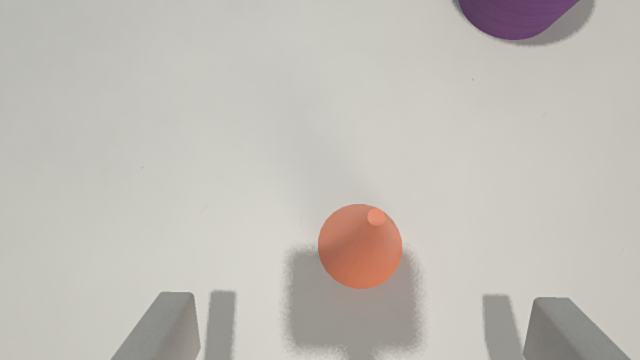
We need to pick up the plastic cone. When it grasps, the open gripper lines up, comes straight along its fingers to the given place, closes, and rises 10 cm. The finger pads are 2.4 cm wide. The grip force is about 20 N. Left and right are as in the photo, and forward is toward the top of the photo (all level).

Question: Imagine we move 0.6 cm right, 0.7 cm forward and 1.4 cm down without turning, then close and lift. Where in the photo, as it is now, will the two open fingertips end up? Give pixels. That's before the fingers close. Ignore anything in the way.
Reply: [227, 299] and [520, 303]

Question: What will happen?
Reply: The fingers miss it, and close on air.

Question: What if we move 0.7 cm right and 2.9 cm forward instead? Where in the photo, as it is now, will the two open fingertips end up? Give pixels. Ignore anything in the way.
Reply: [225, 236] and [534, 239]
